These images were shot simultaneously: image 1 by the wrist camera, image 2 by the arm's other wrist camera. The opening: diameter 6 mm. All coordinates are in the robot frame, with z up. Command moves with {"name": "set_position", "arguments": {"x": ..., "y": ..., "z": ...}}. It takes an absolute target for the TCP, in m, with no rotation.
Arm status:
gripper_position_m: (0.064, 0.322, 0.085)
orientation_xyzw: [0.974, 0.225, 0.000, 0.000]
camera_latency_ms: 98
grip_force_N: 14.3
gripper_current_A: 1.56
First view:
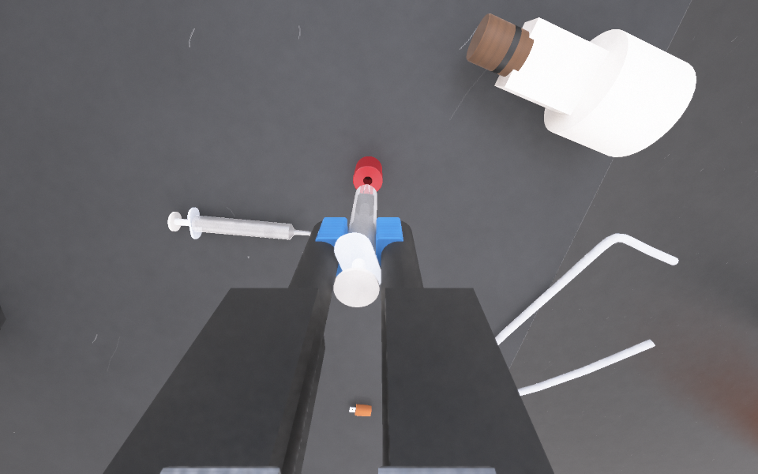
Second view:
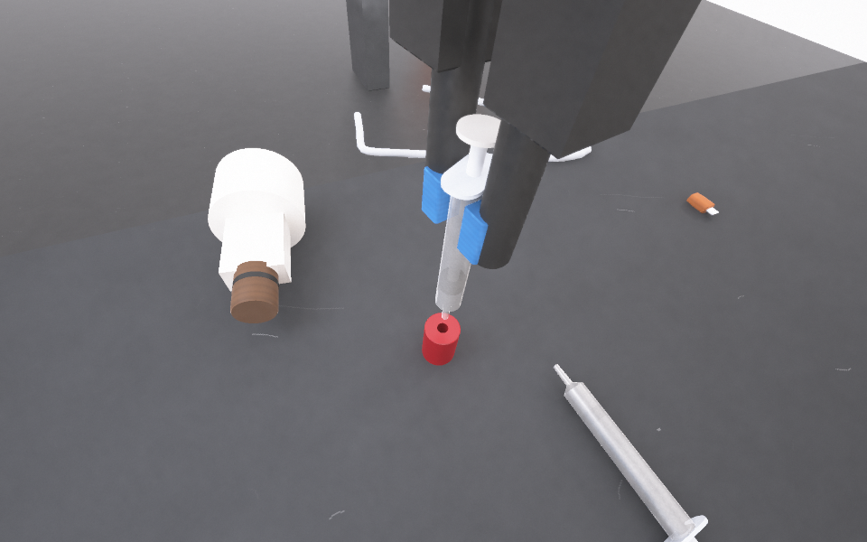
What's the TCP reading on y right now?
0.322 m
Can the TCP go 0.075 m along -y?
{"name": "set_position", "arguments": {"x": 0.064, "y": 0.247, "z": 0.085}}
